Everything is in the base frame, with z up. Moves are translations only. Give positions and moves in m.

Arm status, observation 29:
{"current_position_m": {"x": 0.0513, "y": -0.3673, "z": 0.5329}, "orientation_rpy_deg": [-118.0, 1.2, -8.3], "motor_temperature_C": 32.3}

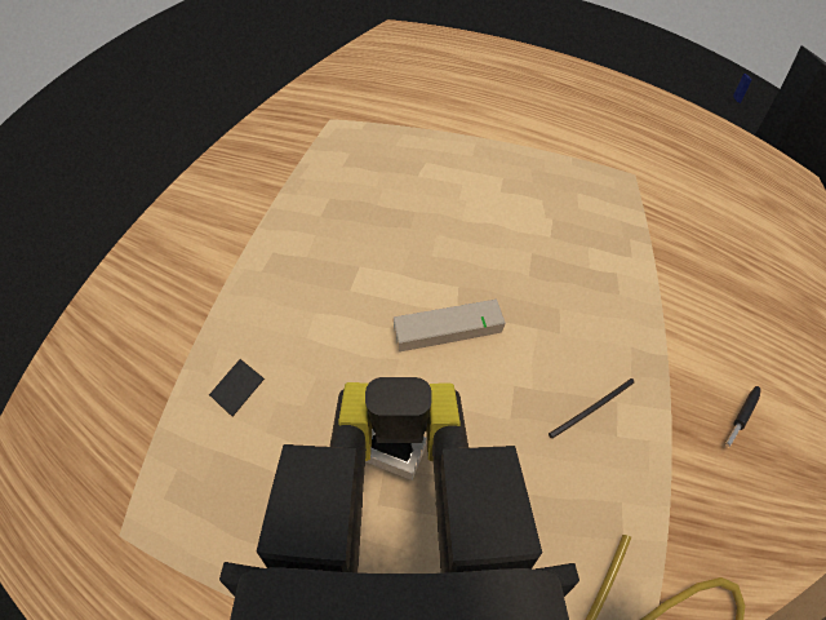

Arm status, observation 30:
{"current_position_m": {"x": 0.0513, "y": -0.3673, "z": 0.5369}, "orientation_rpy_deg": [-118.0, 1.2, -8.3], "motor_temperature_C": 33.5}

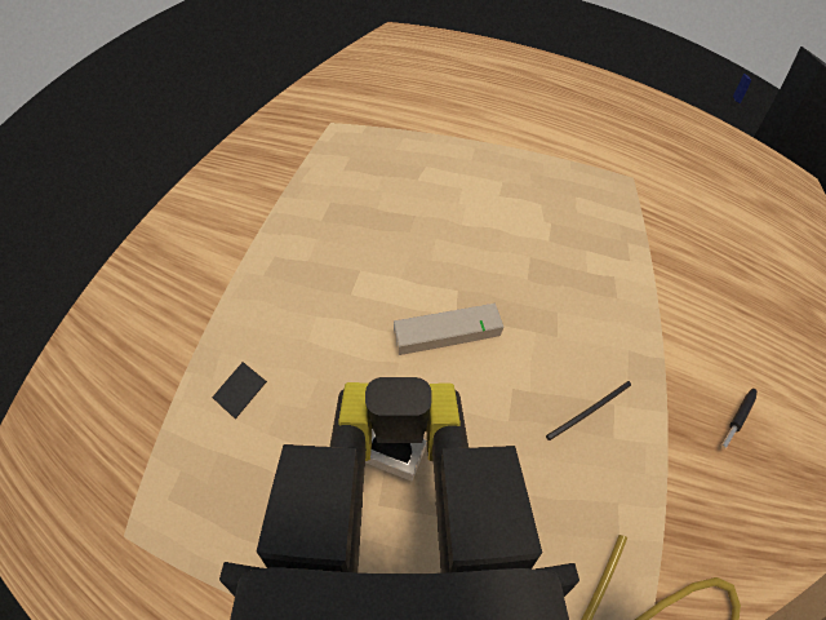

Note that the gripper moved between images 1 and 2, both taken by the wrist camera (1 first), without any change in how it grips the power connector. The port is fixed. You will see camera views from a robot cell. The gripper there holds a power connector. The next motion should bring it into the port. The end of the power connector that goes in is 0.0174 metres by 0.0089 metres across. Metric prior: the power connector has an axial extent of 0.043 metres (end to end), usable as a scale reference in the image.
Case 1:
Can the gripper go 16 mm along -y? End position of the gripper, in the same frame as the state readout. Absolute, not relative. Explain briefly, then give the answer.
Now at {"x": 0.0513, "y": -0.3673, "z": 0.5369}
Move by {"x": 0.0000, "y": -0.0160, "z": 0.0000}
x: 0.0513 + 0.0000 = 0.0513
y: -0.3673 - 0.0160 = -0.3833
z: 0.5369 + 0.0000 = 0.5369
Final answer: {"x": 0.0513, "y": -0.3833, "z": 0.5369}
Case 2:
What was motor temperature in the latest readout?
33.5 C
